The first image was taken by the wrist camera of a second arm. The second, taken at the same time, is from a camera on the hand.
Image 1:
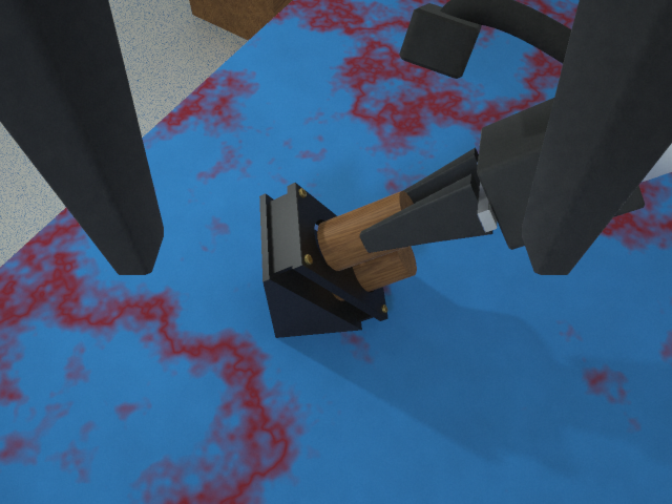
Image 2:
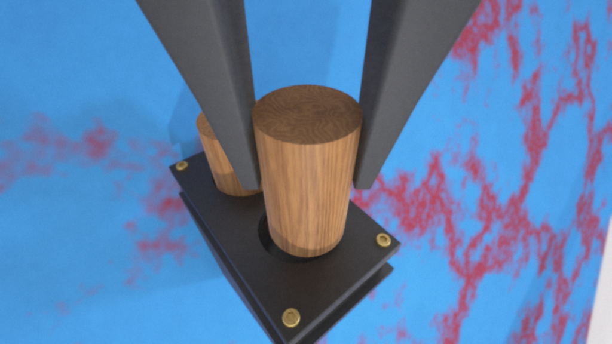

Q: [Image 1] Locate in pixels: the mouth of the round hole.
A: (329, 244)

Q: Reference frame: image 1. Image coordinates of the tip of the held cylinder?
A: (331, 246)

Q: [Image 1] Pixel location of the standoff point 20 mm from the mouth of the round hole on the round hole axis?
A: (357, 233)

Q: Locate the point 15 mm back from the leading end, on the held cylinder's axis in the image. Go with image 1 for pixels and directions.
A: (352, 238)

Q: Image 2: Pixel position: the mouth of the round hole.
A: (297, 226)

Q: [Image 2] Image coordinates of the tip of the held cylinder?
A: (306, 222)

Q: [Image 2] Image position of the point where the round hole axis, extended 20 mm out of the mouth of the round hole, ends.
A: (296, 196)

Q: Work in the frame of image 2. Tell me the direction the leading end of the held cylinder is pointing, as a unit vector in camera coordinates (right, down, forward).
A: [0.00, 0.72, 0.70]

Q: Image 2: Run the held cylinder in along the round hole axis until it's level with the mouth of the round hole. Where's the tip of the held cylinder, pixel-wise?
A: (306, 225)

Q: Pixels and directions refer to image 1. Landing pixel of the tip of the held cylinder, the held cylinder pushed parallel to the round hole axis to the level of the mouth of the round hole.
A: (328, 247)

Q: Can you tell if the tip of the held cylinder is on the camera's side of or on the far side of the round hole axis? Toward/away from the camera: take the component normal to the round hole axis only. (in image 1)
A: camera's side

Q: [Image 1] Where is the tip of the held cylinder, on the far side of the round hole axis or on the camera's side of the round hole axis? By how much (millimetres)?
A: camera's side, 3 mm
